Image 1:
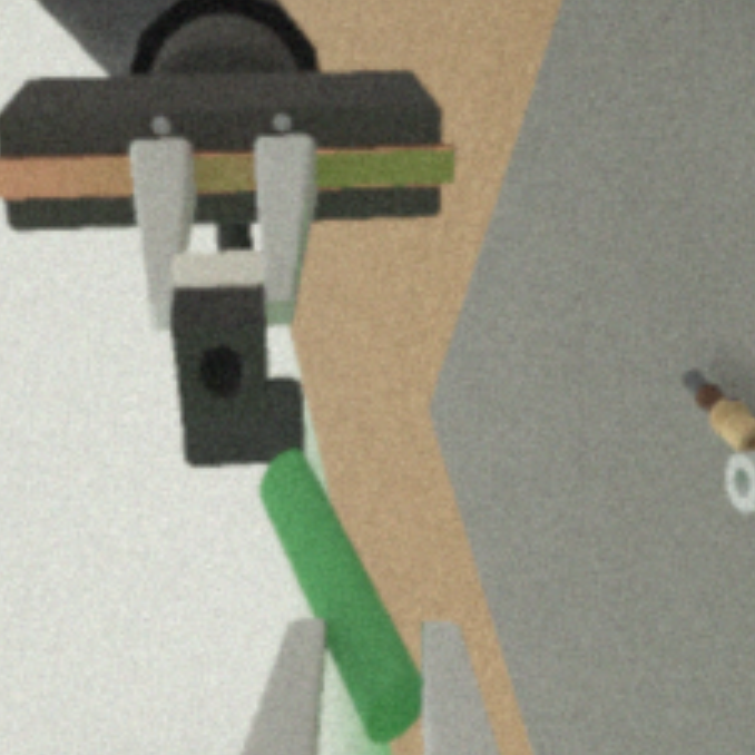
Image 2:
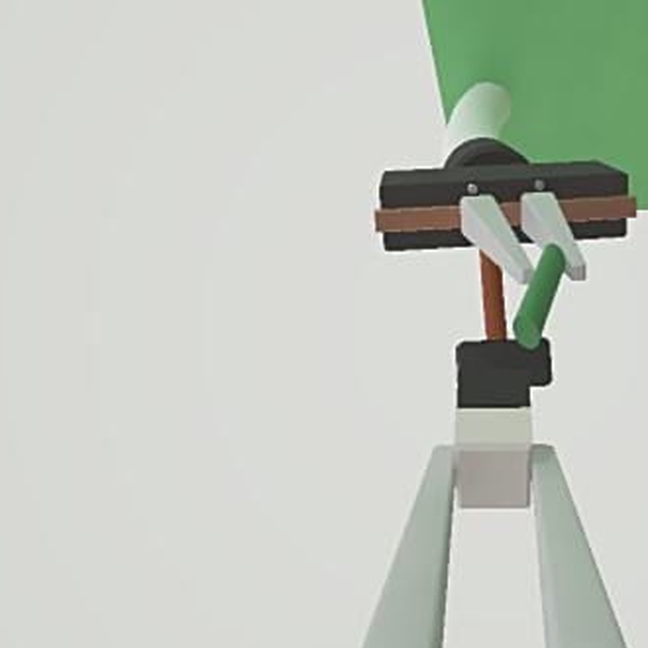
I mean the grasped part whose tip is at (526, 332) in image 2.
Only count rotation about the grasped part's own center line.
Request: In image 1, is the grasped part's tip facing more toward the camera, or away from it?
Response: away

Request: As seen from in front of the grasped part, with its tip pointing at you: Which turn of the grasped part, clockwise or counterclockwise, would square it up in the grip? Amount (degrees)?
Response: clockwise, 21°
